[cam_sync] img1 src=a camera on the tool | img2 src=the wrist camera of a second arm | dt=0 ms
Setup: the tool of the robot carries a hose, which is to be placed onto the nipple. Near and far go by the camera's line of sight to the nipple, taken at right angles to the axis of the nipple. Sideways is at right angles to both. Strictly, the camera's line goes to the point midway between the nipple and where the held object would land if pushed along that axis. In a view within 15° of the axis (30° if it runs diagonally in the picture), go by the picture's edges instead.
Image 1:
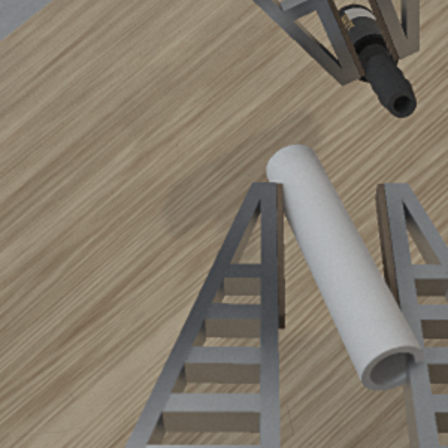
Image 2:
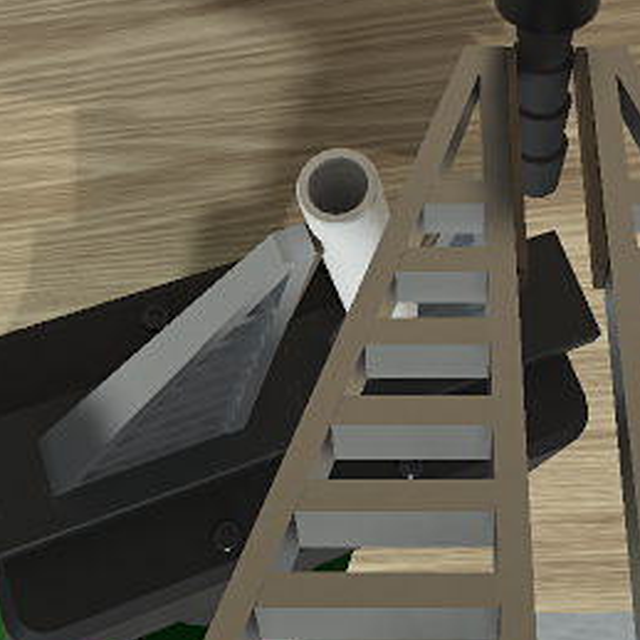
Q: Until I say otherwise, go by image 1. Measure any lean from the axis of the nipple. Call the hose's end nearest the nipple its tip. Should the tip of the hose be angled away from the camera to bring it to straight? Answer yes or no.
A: yes

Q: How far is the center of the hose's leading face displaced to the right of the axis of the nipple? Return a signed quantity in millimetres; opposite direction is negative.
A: -23

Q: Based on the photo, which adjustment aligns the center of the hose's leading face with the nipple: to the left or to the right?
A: right

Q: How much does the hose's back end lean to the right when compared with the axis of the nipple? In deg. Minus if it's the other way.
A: 5

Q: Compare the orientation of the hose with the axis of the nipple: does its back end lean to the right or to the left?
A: right

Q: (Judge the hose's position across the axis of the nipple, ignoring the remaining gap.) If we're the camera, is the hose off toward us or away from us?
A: away from us

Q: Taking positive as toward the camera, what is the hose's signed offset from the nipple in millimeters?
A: -2 mm
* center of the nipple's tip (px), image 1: [402, 104]
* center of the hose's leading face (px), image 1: [291, 164]
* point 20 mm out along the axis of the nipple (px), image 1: [429, 146]
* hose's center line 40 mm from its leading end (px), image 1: [372, 327]
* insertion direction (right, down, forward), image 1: [-0.08, -0.40, 0.91]
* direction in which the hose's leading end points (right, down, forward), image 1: [-0.29, -0.61, 0.74]
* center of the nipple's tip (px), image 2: [535, 180]
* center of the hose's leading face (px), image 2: [337, 185]
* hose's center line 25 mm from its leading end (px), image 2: [364, 257]
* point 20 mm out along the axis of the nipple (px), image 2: [528, 287]
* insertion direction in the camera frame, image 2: [-0.01, -0.76, -0.65]
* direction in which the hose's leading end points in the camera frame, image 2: [-0.09, -0.49, -0.86]
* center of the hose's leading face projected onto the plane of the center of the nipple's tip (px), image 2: [336, 175]
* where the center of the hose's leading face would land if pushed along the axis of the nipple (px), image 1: [290, 160]

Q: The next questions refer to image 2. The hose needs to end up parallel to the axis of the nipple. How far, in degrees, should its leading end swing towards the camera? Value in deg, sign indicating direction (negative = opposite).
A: -19

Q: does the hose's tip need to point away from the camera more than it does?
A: yes

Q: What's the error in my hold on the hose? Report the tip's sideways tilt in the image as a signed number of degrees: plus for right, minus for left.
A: -5°

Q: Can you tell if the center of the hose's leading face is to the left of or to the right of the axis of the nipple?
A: left

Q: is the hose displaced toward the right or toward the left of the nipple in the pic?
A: toward the left
